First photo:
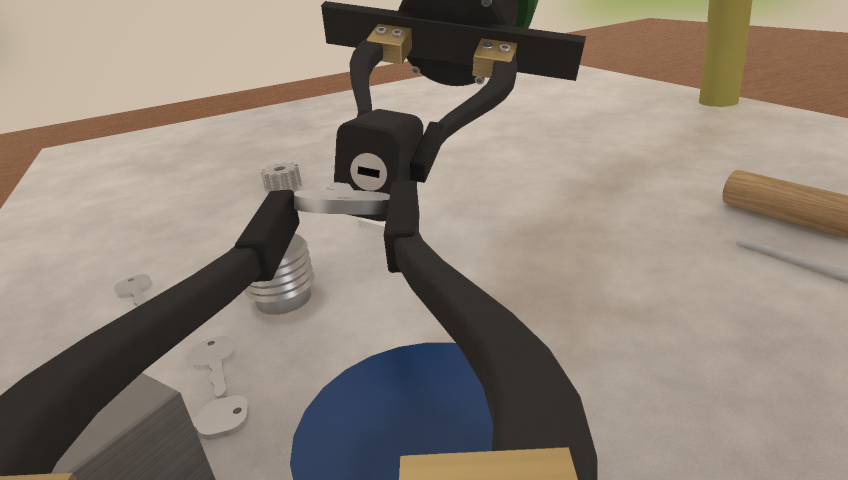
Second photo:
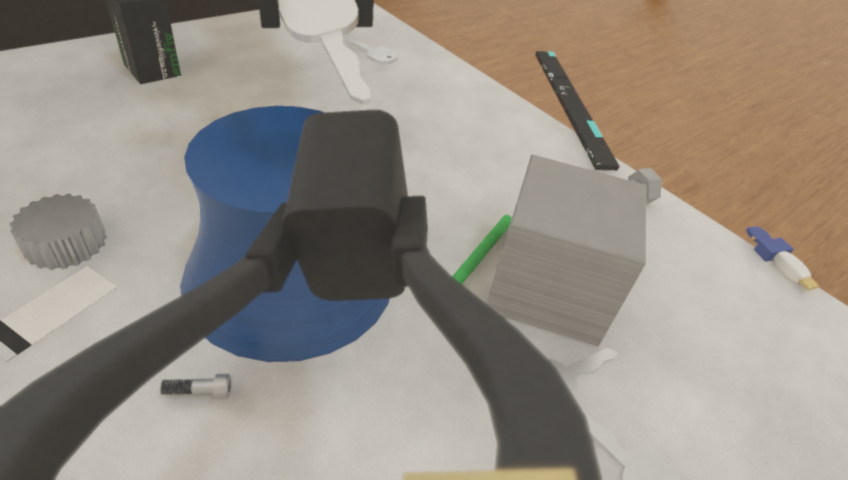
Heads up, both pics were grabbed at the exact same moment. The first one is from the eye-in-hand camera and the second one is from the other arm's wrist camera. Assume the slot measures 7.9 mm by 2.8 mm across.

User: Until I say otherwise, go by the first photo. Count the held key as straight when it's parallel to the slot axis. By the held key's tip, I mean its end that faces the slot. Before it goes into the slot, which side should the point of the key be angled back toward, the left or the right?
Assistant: It should be angled back toward the right.
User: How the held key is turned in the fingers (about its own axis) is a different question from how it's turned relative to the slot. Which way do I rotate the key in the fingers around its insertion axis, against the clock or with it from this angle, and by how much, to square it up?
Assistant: Against the clock, 7°
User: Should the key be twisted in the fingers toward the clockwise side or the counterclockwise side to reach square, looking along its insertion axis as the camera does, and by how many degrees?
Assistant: the counterclockwise side, 7 degrees
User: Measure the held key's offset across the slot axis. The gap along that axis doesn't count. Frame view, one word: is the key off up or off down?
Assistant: up
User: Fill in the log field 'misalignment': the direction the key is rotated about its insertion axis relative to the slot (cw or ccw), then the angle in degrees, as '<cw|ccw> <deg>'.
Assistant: ccw 5
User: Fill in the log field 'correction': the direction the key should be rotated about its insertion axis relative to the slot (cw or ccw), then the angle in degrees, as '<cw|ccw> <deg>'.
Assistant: cw 5
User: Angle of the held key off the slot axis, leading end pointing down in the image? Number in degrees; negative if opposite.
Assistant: 10
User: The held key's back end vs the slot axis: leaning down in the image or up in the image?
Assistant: up
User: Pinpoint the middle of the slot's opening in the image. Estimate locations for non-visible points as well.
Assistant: [368, 172]
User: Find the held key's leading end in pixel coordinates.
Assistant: [336, 185]
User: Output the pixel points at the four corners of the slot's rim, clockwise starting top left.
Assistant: [358, 166], [379, 170], [379, 178], [357, 173]
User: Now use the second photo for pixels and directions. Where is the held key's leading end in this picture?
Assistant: [367, 101]
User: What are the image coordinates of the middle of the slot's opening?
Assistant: [353, 159]
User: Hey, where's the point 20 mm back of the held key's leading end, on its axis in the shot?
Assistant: [340, 52]
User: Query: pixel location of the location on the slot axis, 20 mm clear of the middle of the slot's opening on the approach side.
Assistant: [358, 109]
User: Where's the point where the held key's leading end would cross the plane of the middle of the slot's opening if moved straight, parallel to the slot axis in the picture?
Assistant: [361, 156]
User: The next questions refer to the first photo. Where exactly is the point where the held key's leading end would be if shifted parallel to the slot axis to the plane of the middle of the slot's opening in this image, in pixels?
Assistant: [362, 168]
